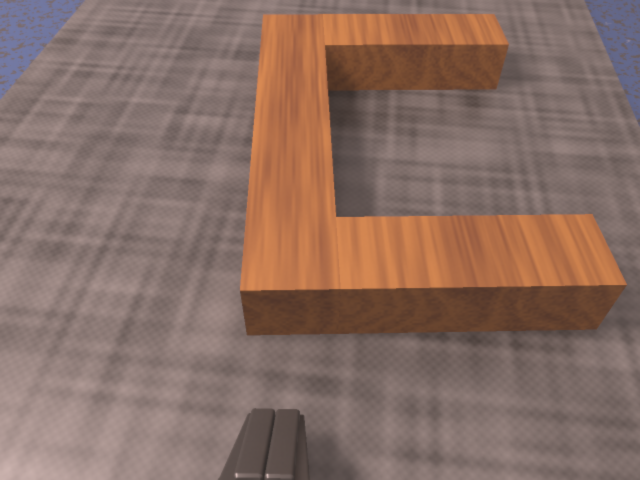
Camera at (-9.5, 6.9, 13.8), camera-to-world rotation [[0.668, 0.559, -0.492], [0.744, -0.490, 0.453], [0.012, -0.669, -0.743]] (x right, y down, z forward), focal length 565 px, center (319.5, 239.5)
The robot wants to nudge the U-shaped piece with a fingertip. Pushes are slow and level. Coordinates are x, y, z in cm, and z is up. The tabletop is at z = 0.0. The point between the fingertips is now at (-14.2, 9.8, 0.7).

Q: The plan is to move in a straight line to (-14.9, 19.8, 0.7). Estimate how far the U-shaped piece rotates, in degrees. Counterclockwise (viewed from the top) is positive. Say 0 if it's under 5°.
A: 24

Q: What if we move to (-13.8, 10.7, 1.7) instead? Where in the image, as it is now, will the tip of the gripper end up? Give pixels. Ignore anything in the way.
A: (312, 406)

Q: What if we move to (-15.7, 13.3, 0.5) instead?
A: (337, 324)

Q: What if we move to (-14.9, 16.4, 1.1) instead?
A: (435, 266)

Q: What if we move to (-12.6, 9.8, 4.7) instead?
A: (320, 410)
